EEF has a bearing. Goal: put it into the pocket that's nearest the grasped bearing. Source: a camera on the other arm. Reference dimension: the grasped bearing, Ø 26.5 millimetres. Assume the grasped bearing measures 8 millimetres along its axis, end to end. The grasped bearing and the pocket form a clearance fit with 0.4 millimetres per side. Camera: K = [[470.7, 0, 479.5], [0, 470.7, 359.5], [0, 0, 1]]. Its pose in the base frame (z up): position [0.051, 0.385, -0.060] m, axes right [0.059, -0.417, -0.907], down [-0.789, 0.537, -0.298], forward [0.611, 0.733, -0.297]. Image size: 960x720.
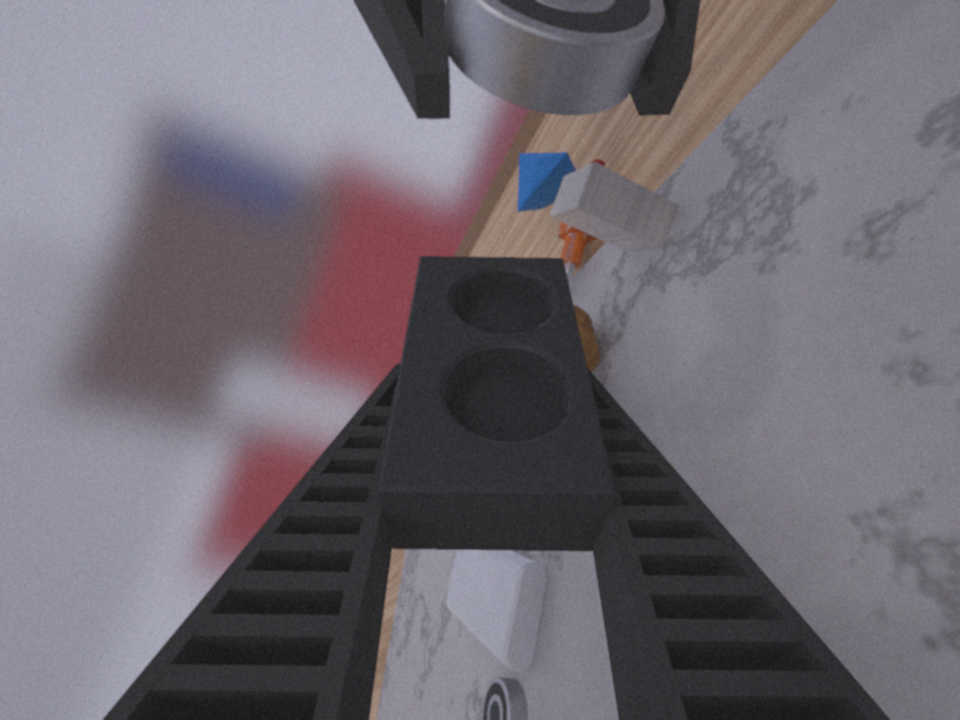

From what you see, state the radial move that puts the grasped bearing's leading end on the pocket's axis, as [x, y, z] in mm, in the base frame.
[-5.6, -0.2, 1.4]
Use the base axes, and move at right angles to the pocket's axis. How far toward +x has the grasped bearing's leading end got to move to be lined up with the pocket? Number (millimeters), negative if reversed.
-6
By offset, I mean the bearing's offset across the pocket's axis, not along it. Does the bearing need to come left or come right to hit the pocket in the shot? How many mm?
Left, 1 mm
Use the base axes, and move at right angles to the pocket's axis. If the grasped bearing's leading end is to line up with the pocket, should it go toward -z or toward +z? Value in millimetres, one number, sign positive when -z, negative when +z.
-1
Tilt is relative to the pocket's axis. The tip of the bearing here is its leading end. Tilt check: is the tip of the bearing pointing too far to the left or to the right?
left
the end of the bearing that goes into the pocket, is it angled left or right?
left
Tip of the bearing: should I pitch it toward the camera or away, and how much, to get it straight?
Toward, 17°
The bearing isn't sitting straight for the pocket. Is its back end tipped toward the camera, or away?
Toward
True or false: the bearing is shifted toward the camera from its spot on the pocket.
False
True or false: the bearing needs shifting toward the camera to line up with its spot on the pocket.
True
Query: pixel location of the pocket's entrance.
x=507, y=387
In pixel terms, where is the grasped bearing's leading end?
x=541, y=50
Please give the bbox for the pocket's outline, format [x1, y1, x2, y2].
[444, 344, 571, 438]
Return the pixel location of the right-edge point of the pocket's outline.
x=571, y=392
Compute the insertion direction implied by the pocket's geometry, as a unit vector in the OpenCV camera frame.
[-0.01, 0.72, 0.70]
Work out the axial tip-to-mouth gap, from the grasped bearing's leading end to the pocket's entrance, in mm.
61 mm
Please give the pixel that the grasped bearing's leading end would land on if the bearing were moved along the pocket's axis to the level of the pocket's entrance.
x=513, y=368
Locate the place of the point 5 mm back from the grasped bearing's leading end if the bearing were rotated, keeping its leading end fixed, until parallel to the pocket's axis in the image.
x=545, y=4
